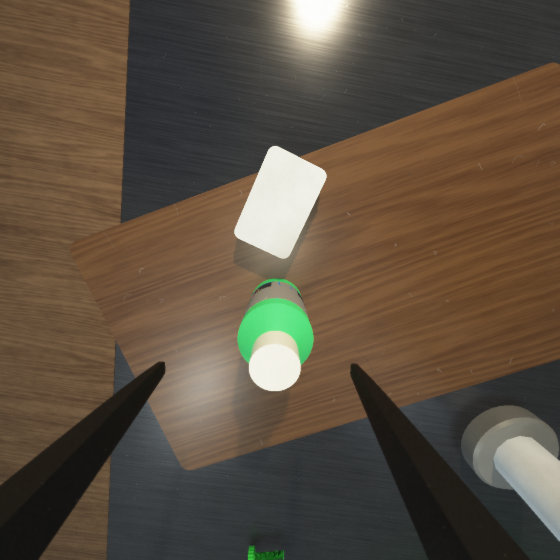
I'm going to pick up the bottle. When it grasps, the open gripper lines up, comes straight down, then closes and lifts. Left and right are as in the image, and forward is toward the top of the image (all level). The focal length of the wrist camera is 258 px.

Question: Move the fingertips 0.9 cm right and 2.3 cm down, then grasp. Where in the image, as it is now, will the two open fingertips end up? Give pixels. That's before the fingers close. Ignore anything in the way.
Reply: [195, 347] and [354, 349]

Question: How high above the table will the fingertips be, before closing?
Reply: 9.5 cm

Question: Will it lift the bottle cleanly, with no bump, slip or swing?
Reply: Yes

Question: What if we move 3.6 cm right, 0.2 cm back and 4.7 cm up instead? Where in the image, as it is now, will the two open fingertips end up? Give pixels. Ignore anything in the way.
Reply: [210, 438] and [484, 440]

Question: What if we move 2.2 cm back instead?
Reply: [168, 402] and [348, 404]
